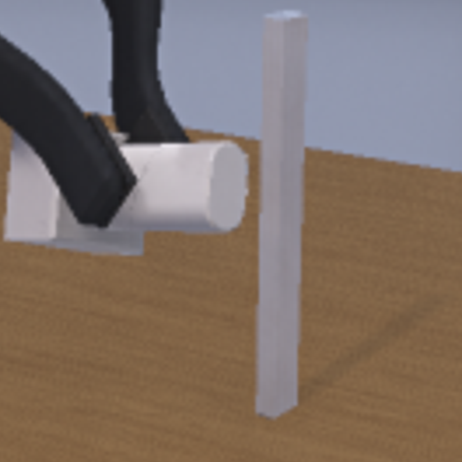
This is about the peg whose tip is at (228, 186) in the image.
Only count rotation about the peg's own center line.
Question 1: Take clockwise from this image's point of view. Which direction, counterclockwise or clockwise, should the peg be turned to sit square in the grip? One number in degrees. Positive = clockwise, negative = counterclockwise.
-15
